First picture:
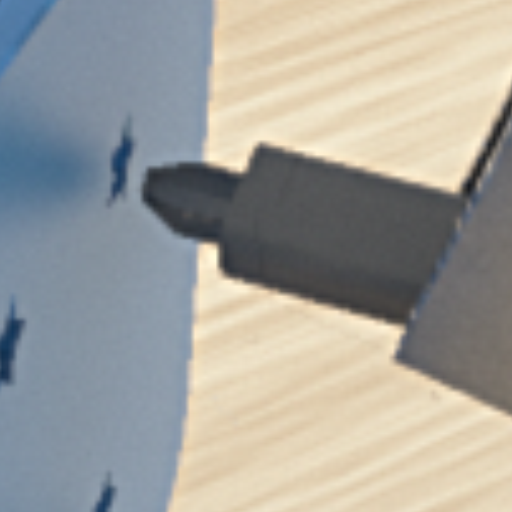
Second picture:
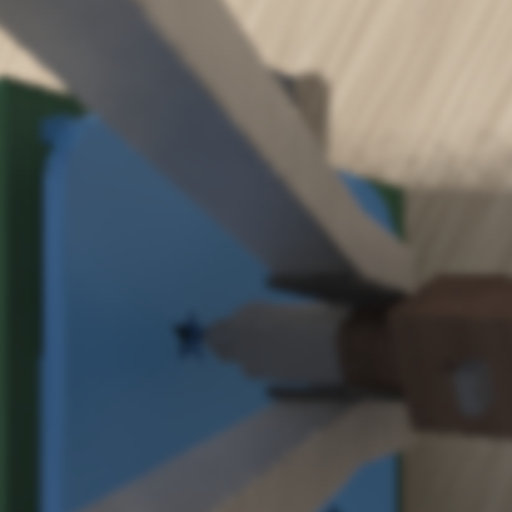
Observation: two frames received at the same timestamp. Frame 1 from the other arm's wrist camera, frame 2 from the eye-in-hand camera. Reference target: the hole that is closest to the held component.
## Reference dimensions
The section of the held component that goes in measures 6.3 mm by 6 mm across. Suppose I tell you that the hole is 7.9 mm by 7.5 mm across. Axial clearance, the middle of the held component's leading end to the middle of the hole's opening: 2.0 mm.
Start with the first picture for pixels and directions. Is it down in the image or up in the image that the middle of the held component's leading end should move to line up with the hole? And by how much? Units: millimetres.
1 mm up
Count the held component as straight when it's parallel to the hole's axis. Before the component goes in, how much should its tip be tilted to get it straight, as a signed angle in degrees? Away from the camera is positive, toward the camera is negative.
-3.2°
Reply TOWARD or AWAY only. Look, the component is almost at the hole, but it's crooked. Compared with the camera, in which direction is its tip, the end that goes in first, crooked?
AWAY
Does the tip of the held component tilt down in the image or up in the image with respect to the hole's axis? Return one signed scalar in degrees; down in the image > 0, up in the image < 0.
-4.1
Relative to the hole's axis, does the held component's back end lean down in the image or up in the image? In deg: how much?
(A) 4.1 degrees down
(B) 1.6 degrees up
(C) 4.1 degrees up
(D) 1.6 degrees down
A
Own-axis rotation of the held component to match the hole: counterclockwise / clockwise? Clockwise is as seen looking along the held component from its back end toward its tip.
clockwise
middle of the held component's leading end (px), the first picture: (146, 183)
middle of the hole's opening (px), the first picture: (121, 164)
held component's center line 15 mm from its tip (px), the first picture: (336, 235)
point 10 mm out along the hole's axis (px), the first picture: (249, 189)
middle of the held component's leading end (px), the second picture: (208, 337)
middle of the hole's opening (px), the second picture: (191, 337)
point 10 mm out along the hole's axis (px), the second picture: (245, 334)
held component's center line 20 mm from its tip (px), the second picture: (322, 344)
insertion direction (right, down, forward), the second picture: [-0.84, 0.00, 0.54]
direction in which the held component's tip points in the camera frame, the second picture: [-0.86, -0.09, 0.50]
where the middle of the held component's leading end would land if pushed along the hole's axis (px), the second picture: (197, 338)
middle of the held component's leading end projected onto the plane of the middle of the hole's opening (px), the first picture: (120, 178)
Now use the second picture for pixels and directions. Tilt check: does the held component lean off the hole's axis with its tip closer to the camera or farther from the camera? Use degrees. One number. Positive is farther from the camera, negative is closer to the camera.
-1.5
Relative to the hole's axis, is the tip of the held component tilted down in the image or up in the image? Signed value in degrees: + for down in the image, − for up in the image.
-4.9
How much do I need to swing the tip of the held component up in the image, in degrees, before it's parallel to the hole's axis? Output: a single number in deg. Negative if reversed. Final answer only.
-4.9
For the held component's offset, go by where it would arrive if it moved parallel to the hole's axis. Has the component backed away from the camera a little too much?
Yes
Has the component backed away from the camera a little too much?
Yes
